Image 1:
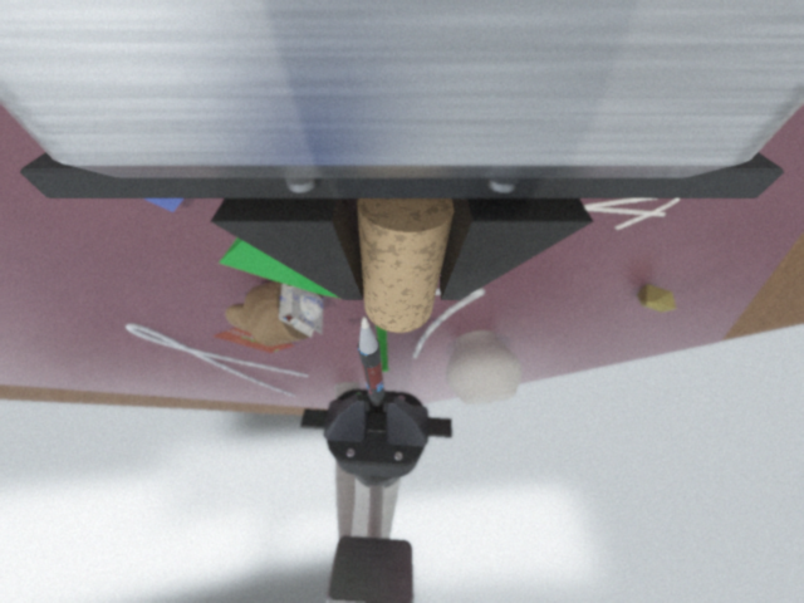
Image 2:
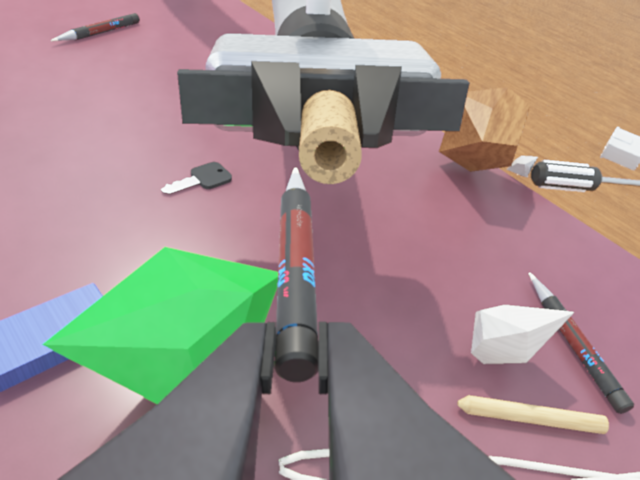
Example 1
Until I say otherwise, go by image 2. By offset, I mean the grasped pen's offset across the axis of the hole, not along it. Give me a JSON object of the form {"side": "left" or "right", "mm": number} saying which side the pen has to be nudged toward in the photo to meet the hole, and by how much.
{"side": "right", "mm": 12.9}

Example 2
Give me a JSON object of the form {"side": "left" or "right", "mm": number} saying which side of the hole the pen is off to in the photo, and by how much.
{"side": "left", "mm": 12.9}

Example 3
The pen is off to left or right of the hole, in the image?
Left

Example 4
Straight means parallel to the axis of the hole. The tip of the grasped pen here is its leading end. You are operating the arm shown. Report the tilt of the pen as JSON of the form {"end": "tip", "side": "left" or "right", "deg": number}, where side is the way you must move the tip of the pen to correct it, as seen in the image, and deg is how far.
{"end": "tip", "side": "right", "deg": 2}

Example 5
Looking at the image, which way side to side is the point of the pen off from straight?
Left
